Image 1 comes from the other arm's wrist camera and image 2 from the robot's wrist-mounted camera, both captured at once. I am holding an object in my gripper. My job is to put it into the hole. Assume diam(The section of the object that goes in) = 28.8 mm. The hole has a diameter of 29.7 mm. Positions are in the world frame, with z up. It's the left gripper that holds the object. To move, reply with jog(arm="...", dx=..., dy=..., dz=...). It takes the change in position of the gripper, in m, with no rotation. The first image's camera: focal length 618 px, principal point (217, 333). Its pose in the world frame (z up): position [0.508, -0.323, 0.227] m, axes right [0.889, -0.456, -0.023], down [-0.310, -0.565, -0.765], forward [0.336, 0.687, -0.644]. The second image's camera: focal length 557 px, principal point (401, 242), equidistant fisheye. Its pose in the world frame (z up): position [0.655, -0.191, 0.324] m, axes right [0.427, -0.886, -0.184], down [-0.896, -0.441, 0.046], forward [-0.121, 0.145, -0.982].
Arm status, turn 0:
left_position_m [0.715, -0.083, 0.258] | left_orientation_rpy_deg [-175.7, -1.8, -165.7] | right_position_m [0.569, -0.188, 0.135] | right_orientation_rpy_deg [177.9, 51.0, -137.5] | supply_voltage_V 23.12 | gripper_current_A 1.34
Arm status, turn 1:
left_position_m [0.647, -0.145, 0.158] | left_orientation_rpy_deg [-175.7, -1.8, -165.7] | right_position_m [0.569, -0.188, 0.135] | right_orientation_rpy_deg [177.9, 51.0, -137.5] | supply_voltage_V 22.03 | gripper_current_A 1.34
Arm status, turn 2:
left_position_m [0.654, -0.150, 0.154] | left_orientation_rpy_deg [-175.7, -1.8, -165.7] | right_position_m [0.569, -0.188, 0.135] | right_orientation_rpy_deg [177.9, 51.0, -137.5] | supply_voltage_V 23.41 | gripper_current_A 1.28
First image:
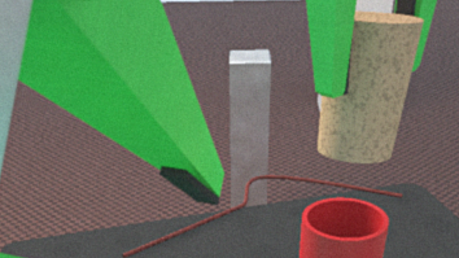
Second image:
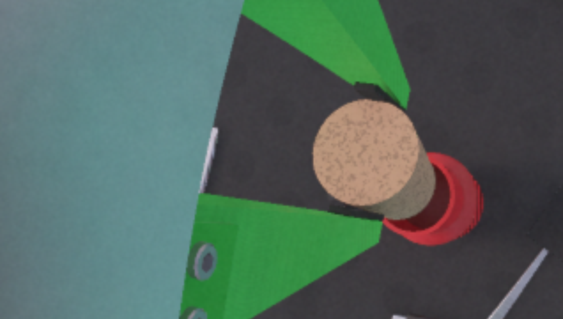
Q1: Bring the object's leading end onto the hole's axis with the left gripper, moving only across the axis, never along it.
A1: jog(arm="left", dx=-0.003, dy=-0.003, dz=0.000)
